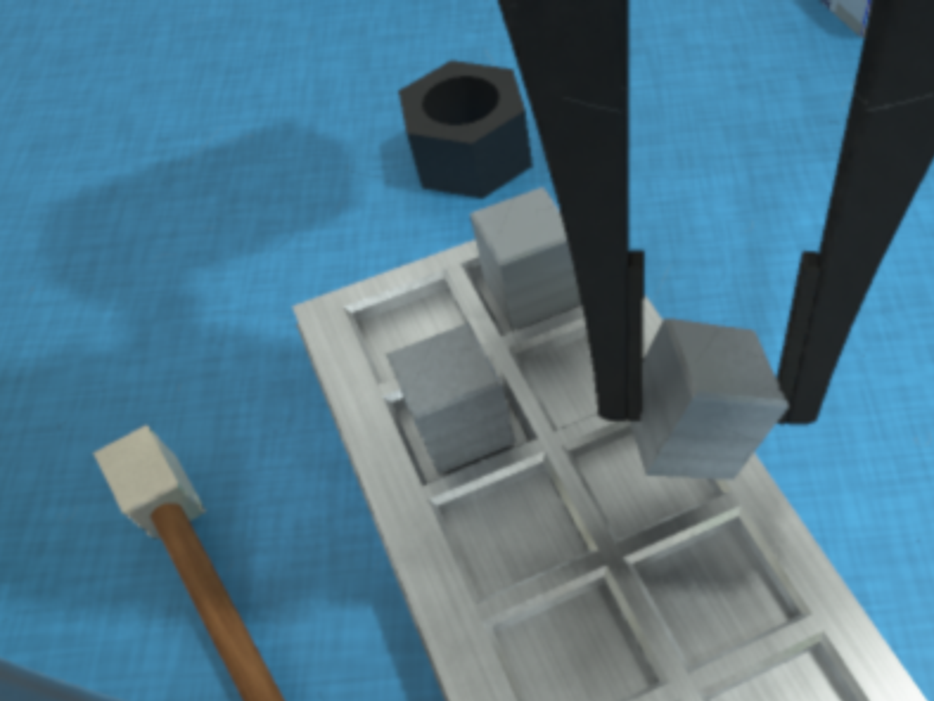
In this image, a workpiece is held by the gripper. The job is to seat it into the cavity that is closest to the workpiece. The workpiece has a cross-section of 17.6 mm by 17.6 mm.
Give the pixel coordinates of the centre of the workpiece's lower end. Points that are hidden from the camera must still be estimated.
(676, 442)
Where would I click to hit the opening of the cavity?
(644, 467)
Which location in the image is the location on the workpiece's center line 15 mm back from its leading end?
(713, 383)
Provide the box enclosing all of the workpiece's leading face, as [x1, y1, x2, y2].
[625, 405, 727, 479]
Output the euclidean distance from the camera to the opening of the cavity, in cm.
15.7 cm
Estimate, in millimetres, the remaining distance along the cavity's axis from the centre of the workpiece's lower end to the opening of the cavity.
13.8 mm
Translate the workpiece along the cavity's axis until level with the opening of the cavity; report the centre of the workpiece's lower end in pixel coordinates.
(672, 482)
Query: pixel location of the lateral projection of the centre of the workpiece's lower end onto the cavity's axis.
(645, 426)
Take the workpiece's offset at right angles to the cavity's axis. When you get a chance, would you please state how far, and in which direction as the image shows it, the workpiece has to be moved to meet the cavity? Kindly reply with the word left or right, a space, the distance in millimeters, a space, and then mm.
left 5.7 mm
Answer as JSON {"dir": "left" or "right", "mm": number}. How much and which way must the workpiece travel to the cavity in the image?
{"dir": "left", "mm": 5.7}
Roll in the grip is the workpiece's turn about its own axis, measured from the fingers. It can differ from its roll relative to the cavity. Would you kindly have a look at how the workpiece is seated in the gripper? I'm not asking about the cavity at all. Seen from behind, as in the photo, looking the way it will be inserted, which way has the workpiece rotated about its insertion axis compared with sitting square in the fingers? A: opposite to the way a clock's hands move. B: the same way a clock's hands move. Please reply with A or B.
A
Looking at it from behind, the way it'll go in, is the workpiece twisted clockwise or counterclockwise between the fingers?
counterclockwise
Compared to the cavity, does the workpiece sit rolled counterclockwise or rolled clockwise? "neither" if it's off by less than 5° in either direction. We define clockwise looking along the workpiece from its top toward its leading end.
clockwise
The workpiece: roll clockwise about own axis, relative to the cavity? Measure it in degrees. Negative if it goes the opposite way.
14
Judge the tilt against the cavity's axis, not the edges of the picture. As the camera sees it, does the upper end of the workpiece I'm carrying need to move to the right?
No
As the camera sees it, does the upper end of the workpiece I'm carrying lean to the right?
Yes
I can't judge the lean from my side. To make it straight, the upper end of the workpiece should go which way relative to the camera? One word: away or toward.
toward
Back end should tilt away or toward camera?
toward
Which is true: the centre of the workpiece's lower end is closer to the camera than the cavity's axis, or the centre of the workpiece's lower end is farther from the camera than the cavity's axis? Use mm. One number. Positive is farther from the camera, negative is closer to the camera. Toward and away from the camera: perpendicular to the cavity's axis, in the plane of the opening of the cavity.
-3.2
